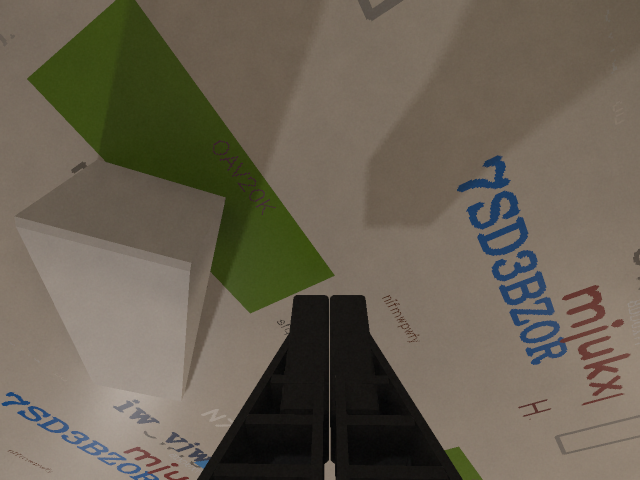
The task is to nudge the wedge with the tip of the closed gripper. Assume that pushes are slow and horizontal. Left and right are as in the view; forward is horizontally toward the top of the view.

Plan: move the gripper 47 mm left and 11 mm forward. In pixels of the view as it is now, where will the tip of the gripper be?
[106, 279]

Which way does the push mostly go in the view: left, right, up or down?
left

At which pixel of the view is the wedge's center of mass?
[139, 297]

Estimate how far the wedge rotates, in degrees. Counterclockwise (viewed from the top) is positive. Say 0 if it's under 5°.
33

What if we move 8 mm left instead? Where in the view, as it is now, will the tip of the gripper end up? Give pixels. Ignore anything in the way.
[294, 320]
